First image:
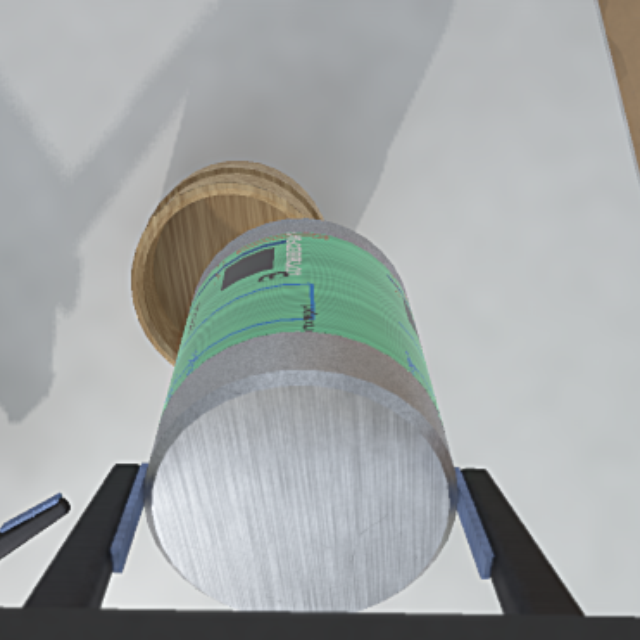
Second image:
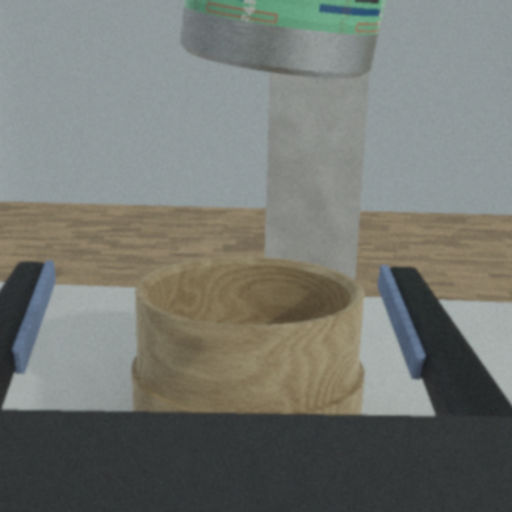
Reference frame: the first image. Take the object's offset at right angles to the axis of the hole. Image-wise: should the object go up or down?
Down
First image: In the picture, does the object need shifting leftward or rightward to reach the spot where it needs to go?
It needs shifting leftward.
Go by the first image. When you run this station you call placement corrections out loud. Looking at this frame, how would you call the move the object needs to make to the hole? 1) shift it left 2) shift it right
1
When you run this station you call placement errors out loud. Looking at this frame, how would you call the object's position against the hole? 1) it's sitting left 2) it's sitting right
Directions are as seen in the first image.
2
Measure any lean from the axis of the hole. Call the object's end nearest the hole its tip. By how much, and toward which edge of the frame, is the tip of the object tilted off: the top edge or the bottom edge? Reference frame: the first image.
9° toward the top edge
